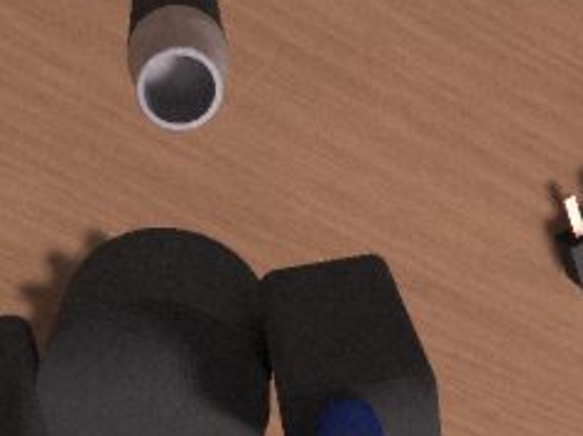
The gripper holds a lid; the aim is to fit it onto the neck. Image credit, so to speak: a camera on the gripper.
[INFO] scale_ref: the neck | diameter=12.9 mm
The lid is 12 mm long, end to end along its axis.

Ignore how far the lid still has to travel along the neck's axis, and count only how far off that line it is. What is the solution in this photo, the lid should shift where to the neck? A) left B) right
B
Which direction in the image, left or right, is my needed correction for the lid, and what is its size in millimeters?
Right, 2.4 mm
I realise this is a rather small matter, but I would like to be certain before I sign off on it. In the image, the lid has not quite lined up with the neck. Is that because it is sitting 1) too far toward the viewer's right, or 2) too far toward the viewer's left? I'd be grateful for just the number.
2
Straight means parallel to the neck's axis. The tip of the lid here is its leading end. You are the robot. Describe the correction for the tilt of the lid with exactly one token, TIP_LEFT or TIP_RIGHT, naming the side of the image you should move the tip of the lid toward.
TIP_LEFT
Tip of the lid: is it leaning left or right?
Right.
